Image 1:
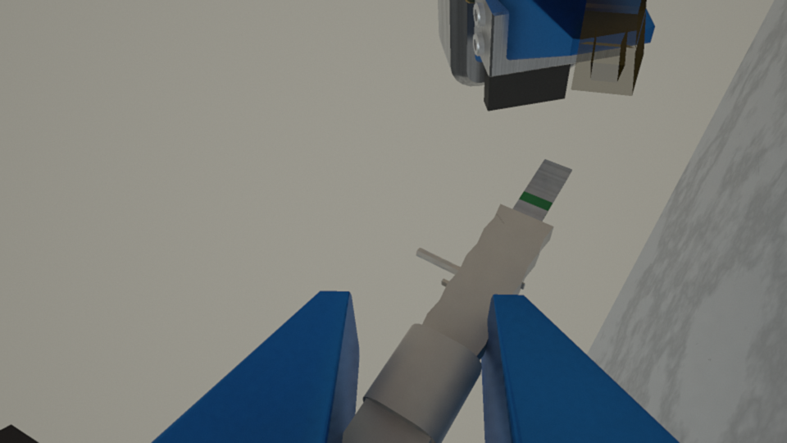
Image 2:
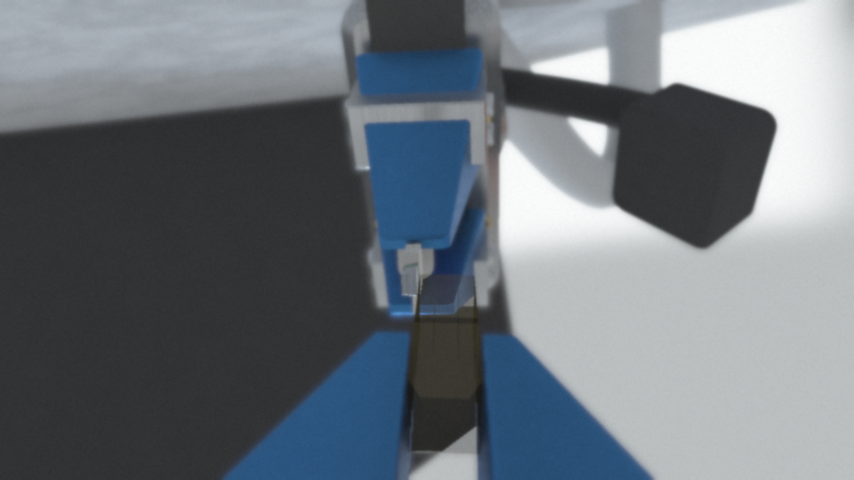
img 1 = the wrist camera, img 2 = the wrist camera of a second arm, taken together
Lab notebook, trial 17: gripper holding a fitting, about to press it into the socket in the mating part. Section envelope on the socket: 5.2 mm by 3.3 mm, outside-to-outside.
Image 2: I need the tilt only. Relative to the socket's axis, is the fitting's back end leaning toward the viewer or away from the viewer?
Away
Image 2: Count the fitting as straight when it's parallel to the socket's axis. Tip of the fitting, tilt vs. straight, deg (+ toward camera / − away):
16°
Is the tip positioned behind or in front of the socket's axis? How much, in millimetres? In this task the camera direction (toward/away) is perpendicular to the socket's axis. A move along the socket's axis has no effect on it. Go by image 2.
Behind, 5.3 mm
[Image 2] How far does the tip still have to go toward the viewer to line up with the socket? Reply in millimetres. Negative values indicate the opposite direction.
+5.3
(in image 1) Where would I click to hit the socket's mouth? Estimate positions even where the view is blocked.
(605, 72)
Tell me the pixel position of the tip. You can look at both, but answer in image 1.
(557, 170)
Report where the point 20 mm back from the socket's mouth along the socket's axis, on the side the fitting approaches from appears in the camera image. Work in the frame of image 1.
(595, 154)
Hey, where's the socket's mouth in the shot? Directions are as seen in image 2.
(446, 305)
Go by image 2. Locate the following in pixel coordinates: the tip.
(409, 284)
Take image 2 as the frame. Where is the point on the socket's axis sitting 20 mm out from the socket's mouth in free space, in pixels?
(447, 253)
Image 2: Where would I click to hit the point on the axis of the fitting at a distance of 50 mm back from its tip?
(417, 251)
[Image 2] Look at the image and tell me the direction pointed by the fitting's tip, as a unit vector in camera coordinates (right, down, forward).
[-0.01, 0.11, -0.99]
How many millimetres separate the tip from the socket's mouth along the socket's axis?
17.1 mm
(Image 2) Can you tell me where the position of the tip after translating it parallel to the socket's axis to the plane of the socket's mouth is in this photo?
(401, 332)
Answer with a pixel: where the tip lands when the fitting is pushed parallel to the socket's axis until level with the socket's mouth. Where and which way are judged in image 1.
(569, 102)
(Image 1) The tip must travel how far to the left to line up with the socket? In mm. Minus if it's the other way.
-5.1
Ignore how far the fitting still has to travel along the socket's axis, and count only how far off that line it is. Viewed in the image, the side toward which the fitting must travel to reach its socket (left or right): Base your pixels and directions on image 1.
Right
